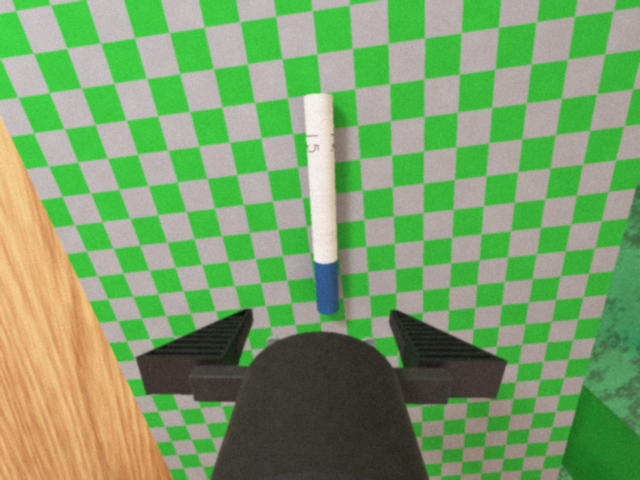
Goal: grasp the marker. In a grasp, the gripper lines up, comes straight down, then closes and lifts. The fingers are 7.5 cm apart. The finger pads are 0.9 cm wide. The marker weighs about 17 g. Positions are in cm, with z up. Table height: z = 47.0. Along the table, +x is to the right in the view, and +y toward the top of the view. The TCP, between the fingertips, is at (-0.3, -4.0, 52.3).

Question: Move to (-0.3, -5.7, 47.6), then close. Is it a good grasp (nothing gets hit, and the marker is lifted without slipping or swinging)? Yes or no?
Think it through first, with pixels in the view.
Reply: Open fingertips: (270, 296) and (372, 296)
Their height above the table: 0.6 cm
Way in: clear.
The fingers overlap it by 1.0 cm from their tips.
Width at the pads: 1.5 cm
Once gripped, the pads press on it head-on.
Weight: about 17 g
Center of mass: (323, 216), 6.1 cm horizontally from the middle of where it's gripped
The pads can hold that.
Answer: Yes
